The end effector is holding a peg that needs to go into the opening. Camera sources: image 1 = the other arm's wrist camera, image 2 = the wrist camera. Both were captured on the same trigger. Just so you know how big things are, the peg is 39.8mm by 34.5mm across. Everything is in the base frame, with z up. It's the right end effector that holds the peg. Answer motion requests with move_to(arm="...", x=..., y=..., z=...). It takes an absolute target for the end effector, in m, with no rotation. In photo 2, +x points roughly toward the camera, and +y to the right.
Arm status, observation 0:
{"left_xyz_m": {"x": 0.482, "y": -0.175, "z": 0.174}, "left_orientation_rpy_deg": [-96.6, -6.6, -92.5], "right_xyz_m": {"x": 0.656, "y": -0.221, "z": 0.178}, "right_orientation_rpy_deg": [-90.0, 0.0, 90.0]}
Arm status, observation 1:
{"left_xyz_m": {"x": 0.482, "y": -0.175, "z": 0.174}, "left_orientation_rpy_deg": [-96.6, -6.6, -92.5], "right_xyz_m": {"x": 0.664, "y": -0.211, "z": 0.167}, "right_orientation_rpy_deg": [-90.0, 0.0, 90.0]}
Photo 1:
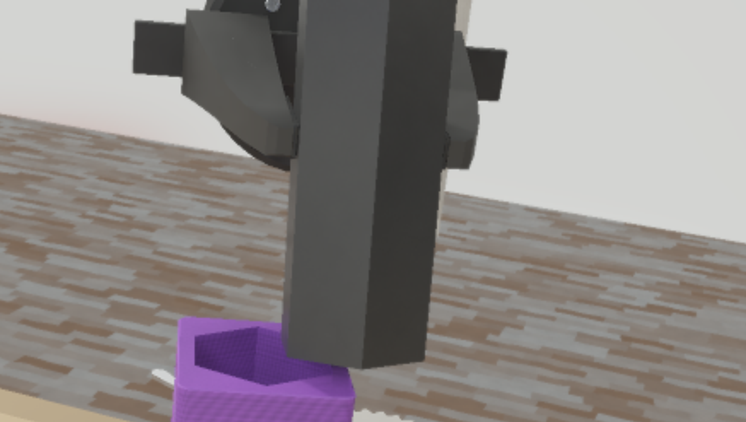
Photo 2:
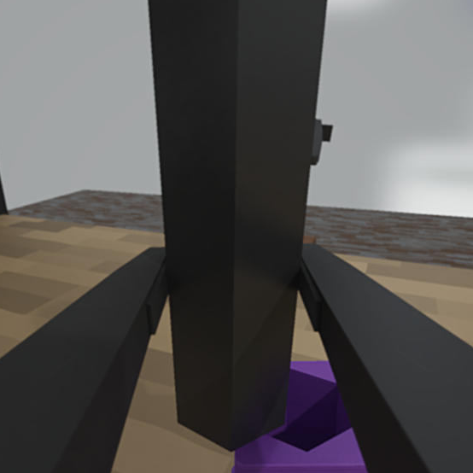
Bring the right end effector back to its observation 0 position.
move_to(arm="right", x=0.656, y=-0.221, z=0.178)
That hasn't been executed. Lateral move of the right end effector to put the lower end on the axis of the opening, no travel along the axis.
move_to(arm="right", x=0.664, y=-0.188, z=0.167)
